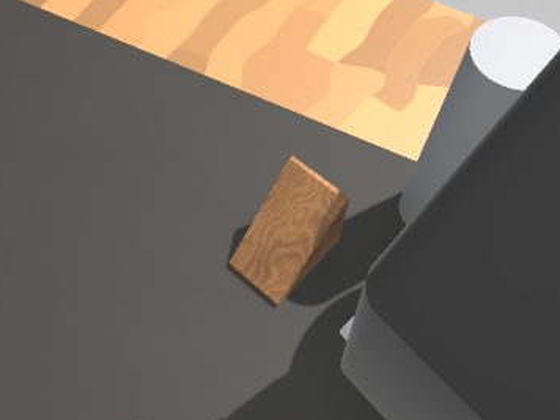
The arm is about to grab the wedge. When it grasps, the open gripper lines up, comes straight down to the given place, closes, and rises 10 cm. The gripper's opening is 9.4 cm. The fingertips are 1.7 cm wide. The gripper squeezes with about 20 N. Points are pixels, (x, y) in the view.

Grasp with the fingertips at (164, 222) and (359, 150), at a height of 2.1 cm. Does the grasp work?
No.
